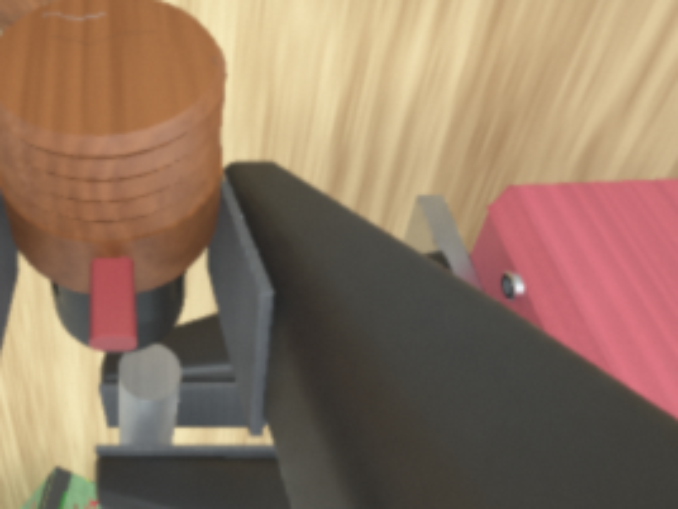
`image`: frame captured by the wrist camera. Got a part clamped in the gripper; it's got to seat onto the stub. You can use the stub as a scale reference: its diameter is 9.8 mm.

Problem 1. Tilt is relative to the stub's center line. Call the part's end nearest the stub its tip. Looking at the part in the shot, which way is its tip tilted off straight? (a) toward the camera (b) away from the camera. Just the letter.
b
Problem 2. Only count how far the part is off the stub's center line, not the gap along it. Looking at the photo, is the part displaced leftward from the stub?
Yes
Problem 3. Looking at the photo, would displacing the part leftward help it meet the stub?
No
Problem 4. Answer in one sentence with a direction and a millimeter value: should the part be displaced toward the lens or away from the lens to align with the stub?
It should be displaced 1.8 mm toward the lens.
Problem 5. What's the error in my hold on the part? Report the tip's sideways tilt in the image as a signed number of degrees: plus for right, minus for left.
2°
